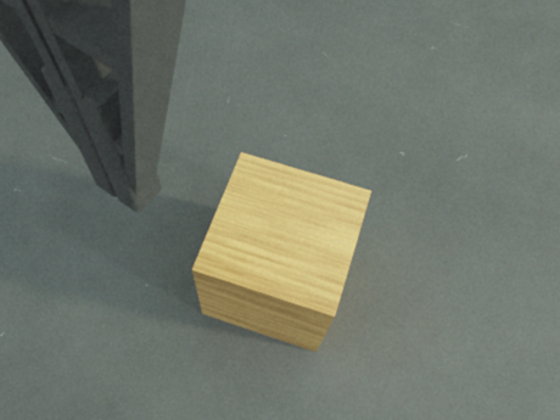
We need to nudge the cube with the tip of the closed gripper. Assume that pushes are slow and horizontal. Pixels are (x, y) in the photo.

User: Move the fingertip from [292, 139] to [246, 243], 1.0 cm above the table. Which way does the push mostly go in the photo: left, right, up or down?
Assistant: down

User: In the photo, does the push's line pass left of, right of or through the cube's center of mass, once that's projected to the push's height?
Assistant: Left of it

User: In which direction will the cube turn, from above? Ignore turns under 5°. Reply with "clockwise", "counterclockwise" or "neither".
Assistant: counterclockwise
